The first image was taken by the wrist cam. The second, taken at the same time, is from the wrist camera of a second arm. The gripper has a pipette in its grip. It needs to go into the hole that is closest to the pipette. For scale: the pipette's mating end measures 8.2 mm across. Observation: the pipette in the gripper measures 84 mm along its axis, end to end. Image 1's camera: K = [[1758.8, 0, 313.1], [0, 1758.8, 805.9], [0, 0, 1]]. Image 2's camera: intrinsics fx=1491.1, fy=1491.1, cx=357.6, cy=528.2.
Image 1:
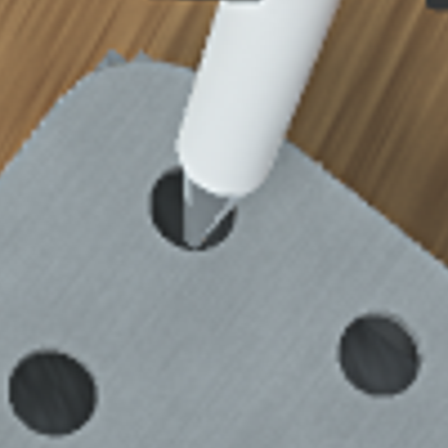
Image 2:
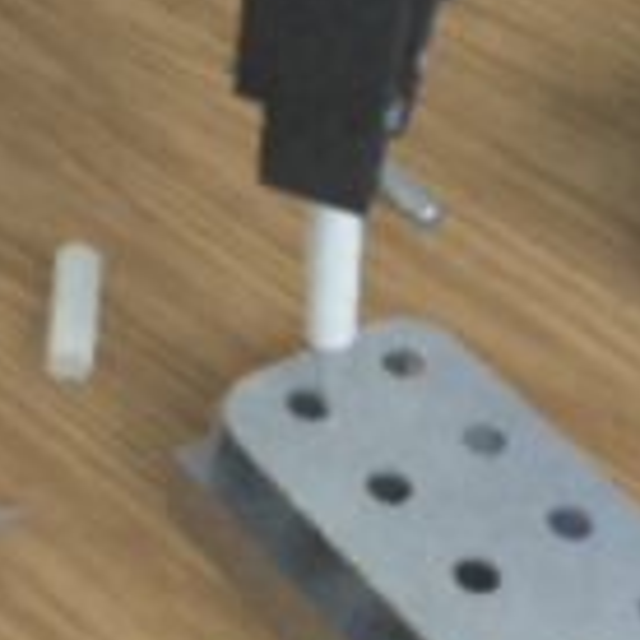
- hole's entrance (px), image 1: [193, 206]
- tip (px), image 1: [192, 241]
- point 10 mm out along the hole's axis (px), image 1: [204, 174]
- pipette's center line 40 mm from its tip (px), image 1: [268, 30]
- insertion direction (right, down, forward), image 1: [-0.18, 0.01, 0.98]
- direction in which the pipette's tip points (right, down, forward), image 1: [-0.24, 0.17, 0.96]
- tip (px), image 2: [326, 409]
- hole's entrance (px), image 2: [308, 403]
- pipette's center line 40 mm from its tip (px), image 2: [332, 245]
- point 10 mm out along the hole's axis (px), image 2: [316, 369]
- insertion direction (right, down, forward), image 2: [-0.19, 0.65, 0.74]
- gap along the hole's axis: 0 mm
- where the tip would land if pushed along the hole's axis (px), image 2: [326, 410]
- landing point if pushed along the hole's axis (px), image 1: [192, 242]
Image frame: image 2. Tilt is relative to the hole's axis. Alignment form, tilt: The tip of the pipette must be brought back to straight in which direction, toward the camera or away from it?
The tip must be brought back 4.5° away from the camera.
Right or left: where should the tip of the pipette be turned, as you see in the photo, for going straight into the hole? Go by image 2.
left
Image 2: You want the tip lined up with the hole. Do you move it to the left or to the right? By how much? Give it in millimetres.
left, 4 mm
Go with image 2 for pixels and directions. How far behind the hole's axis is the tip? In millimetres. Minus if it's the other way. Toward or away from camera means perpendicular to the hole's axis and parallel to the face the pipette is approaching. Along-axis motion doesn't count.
-1
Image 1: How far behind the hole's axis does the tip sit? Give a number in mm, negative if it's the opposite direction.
-4
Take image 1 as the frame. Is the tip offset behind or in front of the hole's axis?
in front
